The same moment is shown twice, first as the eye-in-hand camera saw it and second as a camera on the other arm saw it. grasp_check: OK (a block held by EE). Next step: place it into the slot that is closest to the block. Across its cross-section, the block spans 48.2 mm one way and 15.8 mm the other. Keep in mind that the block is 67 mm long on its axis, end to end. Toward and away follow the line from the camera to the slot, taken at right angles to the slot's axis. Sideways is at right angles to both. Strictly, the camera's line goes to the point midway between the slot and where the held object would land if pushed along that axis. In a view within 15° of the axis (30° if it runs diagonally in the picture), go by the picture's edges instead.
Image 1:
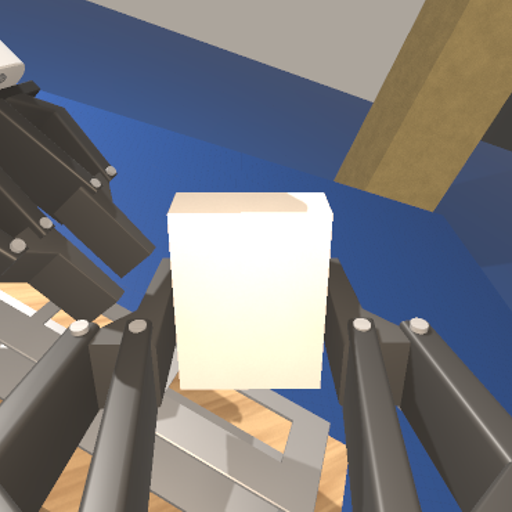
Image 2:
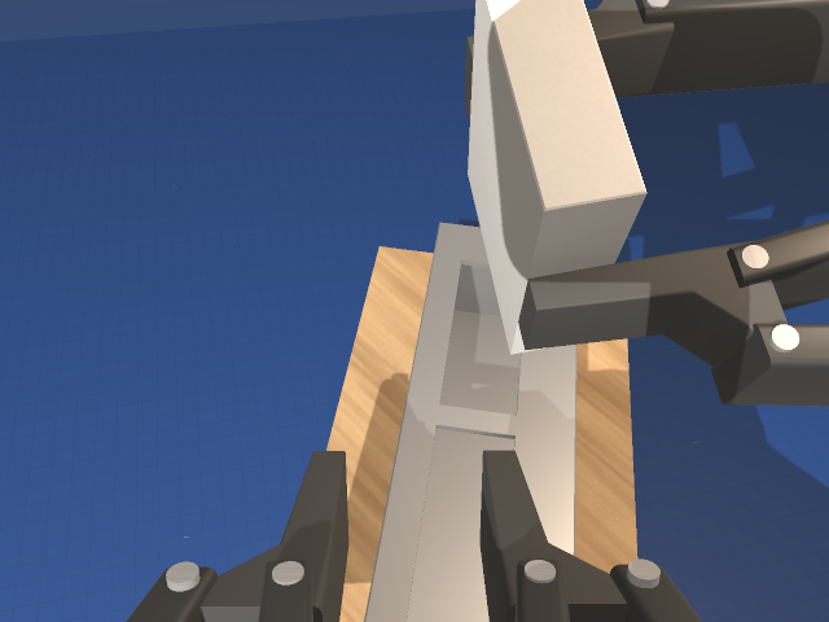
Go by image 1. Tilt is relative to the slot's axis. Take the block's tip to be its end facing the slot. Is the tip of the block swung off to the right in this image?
Yes.
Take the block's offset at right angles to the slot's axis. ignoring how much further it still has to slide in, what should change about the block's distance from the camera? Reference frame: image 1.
make it farther
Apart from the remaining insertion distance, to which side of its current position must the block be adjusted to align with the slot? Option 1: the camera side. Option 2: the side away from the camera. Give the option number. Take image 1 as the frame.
2
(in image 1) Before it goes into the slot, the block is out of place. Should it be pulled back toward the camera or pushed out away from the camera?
Pushed out
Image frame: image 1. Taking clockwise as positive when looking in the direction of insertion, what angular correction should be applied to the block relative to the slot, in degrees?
18°
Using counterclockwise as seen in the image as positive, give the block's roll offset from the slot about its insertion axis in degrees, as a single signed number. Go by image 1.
18
